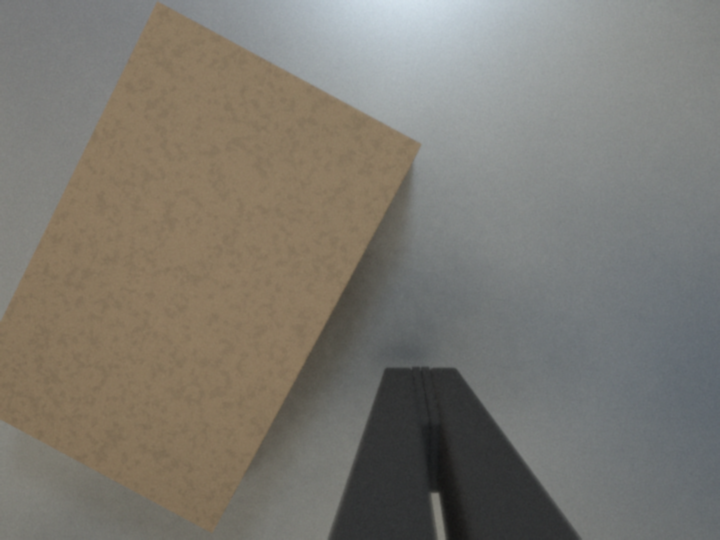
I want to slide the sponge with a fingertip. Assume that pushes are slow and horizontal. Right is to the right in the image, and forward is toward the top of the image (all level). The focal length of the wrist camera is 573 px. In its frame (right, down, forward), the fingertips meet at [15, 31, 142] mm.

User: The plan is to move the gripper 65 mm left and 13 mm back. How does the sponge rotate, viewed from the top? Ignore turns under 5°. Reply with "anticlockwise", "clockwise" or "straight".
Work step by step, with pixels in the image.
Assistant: The push goes from [420, 396] to [160, 445].
In the image, it goes mostly left.
The center of mass is at [204, 270]. Projected to the push's height, it's at [192, 273].
The push's line passes below the center of mass.
Pushing left, below the center of mass, turns it clockwise.
Answer: clockwise
